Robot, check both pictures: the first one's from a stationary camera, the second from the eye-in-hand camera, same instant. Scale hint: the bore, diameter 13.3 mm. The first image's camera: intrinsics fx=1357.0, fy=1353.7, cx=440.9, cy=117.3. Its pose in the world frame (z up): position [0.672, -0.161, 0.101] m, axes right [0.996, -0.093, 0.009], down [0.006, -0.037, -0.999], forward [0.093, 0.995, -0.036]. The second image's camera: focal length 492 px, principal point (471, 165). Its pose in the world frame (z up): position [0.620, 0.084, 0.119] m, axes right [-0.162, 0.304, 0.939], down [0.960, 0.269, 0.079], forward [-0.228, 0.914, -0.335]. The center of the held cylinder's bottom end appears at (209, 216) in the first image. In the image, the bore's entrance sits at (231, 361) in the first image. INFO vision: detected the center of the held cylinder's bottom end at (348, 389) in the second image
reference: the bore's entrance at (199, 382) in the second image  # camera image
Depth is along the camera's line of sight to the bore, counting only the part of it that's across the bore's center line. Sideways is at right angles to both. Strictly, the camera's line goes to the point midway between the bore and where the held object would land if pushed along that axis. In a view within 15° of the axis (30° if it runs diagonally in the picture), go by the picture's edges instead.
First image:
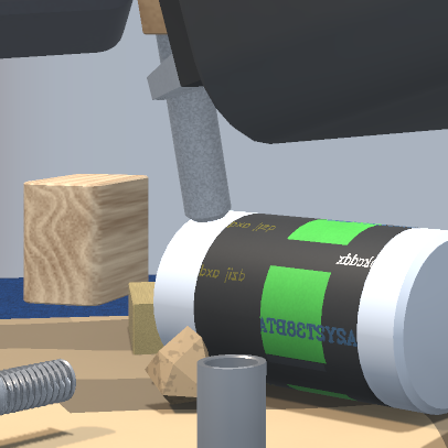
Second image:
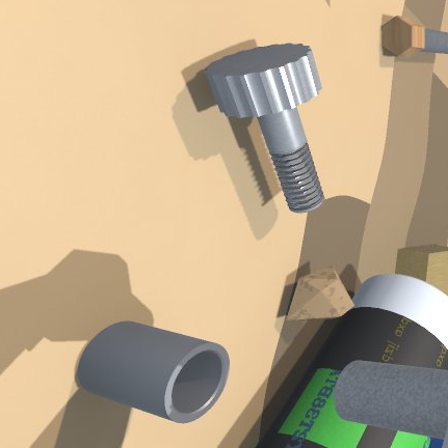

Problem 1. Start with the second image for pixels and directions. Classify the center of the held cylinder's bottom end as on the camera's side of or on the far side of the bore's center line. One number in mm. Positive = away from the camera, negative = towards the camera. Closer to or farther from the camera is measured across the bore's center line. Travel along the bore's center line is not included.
1.2
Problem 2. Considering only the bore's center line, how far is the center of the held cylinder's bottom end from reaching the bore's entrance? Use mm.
36.2 mm
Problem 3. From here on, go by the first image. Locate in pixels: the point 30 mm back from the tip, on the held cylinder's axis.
(191, 101)
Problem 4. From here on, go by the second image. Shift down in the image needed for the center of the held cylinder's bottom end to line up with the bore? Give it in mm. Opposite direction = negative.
6.5
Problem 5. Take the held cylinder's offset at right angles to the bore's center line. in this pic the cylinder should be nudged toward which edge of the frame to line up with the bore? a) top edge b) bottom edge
b
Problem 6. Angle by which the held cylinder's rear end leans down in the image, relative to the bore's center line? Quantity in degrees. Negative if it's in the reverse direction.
-4
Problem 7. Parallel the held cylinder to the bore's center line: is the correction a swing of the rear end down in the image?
Yes
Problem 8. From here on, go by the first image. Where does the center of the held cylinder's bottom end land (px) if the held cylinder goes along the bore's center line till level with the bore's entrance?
(208, 359)
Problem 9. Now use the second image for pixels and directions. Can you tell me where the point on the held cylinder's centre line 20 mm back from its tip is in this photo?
(426, 400)
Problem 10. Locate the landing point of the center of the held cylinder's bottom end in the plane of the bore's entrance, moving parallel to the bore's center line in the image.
(216, 353)
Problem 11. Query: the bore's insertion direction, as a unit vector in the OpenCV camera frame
[-0.94, -0.08, 0.34]
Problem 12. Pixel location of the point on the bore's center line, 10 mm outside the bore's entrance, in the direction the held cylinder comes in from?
(233, 392)
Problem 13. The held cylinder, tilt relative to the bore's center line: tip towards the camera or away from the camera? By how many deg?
Away, 14°
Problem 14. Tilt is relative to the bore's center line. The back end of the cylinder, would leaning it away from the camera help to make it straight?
Yes
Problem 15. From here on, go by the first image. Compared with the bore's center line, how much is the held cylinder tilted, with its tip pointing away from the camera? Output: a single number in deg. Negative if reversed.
12
